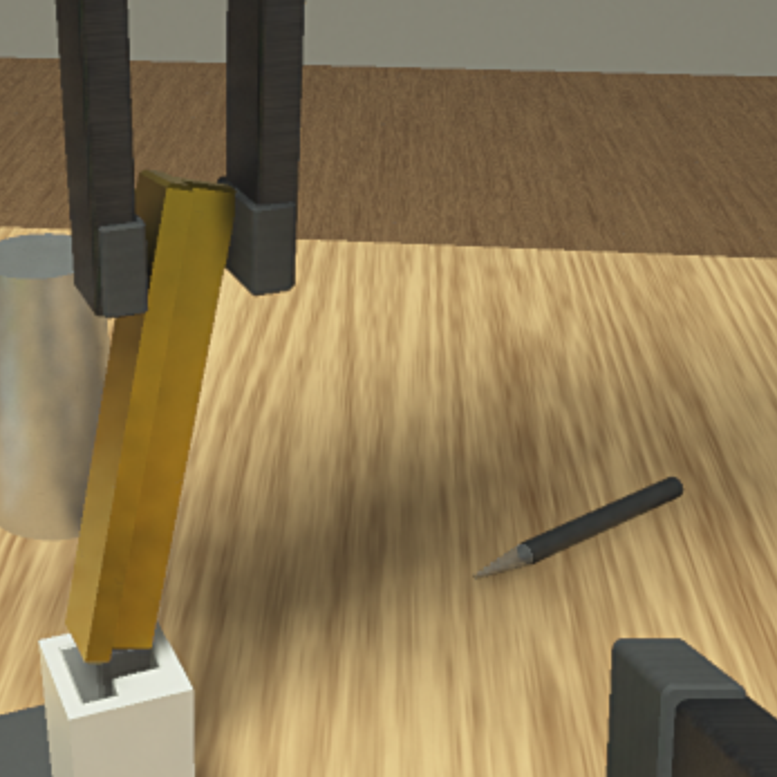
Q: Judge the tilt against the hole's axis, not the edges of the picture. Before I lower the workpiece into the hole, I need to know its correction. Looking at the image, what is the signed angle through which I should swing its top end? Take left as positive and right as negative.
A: 12°
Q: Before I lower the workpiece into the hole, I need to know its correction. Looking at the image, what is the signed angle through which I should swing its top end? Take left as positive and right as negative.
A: 12°
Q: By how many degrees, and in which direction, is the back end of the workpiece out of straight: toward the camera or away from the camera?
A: 11°, away from the camera
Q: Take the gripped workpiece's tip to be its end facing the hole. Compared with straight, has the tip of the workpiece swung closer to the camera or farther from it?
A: closer
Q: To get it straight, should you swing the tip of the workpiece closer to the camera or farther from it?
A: farther
